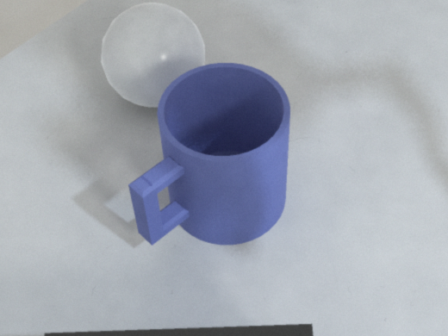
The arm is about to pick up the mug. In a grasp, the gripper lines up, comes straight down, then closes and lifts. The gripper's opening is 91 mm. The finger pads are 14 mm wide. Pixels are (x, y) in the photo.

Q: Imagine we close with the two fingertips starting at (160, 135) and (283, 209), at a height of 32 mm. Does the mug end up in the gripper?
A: Yes
